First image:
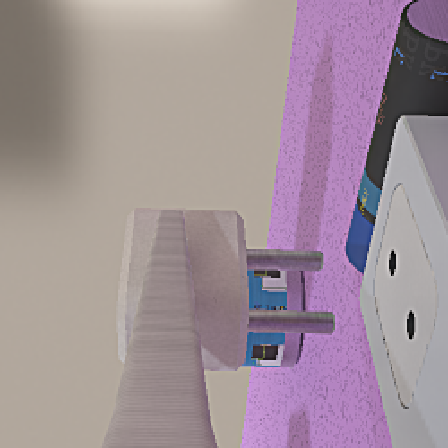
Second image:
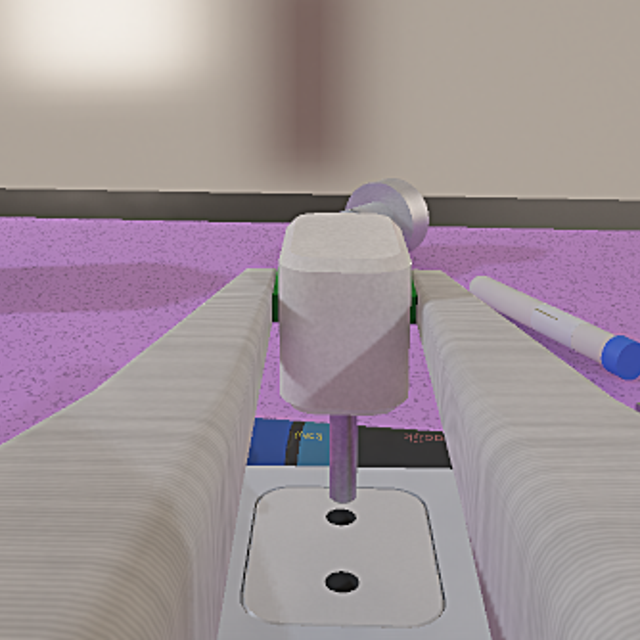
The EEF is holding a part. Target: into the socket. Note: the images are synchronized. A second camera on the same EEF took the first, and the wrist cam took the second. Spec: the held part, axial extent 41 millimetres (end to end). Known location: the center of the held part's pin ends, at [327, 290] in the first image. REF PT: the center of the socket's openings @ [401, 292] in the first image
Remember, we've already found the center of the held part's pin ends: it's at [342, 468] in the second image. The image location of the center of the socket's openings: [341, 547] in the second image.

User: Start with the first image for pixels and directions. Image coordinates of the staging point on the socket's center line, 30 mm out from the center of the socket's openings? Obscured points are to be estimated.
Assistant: [252, 288]

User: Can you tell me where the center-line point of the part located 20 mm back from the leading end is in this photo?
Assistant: [228, 287]

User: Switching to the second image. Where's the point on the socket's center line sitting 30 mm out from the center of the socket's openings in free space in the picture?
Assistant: [342, 384]

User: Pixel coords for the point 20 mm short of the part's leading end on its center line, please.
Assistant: [343, 357]

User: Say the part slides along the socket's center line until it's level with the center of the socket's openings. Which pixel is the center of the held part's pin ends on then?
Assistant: [341, 547]

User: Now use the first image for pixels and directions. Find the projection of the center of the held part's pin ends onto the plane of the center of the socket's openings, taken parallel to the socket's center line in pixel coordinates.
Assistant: [401, 292]
